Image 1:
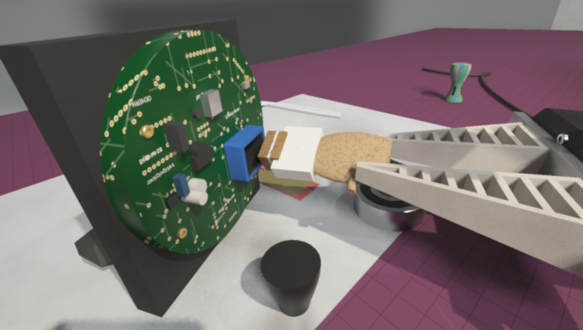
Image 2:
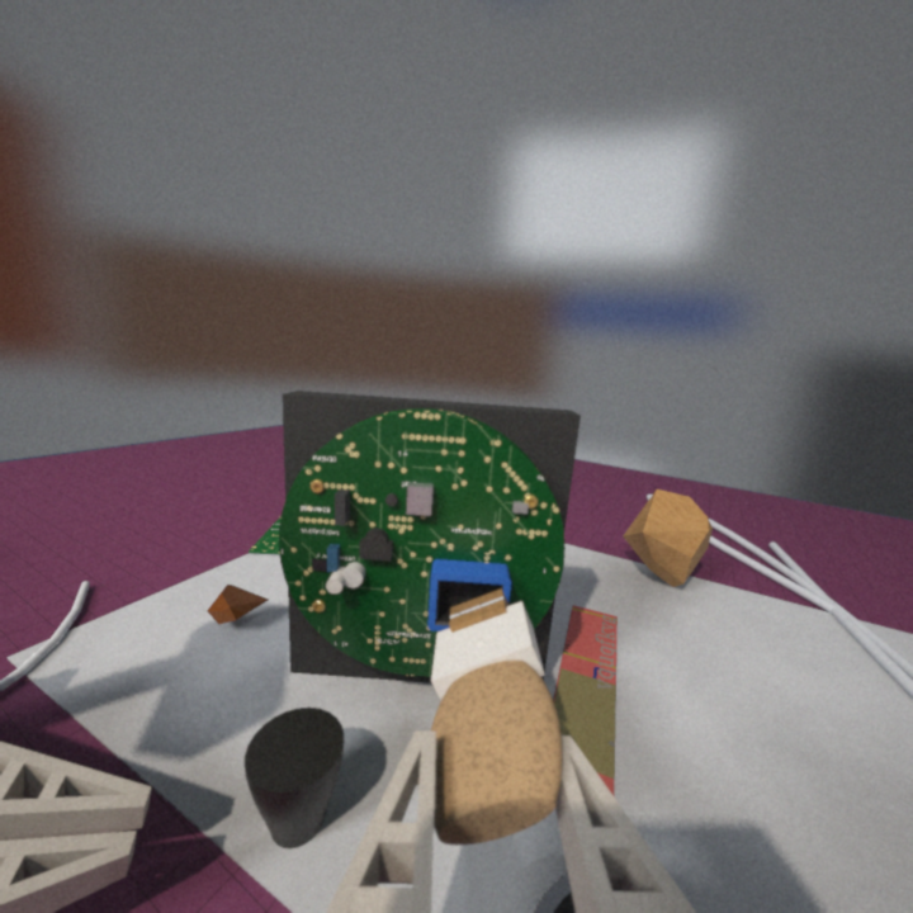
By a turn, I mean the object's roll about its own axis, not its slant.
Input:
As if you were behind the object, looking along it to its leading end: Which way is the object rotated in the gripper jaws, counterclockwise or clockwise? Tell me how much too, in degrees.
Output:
Counterclockwise, 27°
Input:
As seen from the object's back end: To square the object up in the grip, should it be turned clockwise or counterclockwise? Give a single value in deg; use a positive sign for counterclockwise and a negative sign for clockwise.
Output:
-27
